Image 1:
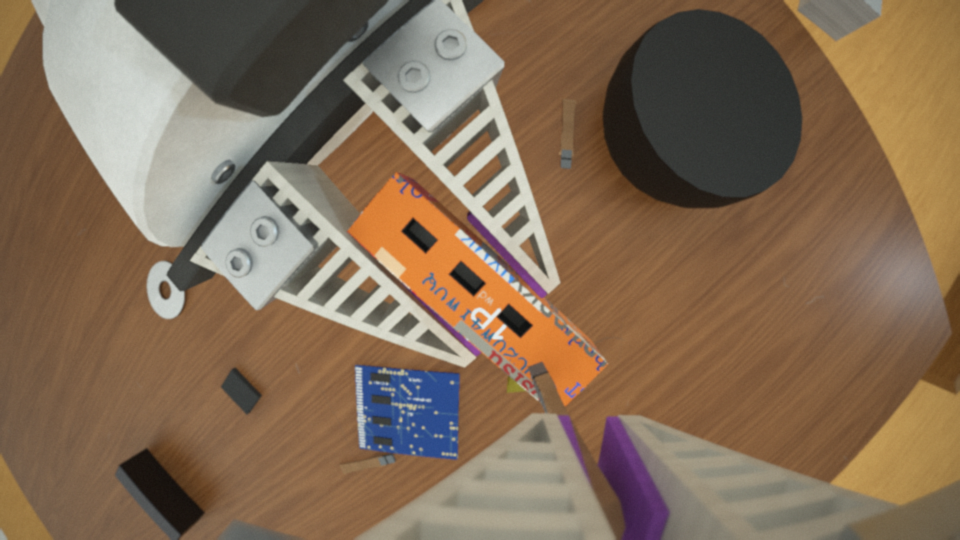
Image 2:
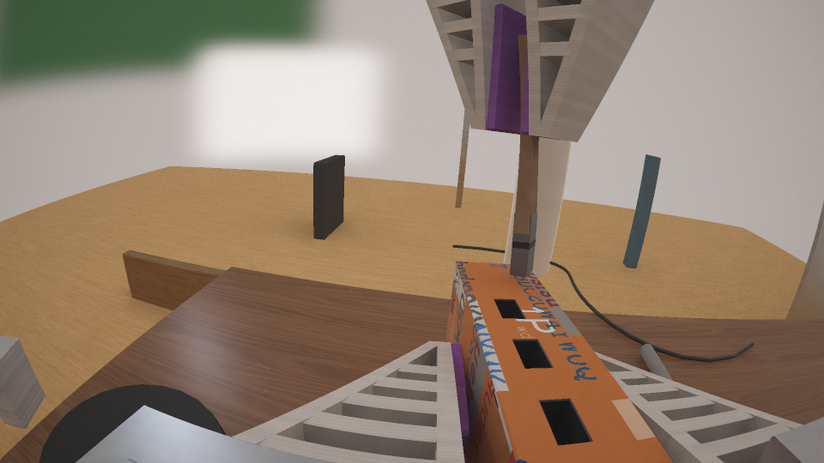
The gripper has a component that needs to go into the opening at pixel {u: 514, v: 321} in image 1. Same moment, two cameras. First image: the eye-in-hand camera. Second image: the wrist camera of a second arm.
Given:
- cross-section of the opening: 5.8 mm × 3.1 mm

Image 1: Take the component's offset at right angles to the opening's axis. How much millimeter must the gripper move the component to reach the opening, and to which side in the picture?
2.1 mm to the left
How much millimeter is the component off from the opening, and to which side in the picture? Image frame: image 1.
2.1 mm to the right
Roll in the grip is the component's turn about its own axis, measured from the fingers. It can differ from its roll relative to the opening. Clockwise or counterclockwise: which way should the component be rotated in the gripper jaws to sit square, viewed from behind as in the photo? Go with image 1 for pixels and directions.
Clockwise
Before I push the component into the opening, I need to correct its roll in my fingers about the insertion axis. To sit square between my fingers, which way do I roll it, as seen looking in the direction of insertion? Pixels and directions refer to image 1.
Clockwise
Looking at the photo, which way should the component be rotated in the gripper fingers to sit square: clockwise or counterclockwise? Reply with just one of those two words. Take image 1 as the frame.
clockwise
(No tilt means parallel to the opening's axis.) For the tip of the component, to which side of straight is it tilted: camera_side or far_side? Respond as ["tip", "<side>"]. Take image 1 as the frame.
["tip", "camera_side"]
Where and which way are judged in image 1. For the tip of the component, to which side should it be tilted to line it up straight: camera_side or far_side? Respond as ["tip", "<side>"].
["tip", "far_side"]
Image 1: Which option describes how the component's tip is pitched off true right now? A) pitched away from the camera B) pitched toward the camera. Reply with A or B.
B
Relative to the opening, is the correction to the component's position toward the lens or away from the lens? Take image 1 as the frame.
Toward the lens
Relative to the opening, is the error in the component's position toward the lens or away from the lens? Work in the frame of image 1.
Away from the lens
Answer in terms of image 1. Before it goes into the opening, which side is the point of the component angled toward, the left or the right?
It's angled toward the left.
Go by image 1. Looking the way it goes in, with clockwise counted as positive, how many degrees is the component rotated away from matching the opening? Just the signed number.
+29
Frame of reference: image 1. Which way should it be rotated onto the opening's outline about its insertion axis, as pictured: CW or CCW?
CCW
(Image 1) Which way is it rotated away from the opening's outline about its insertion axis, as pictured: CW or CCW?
CW
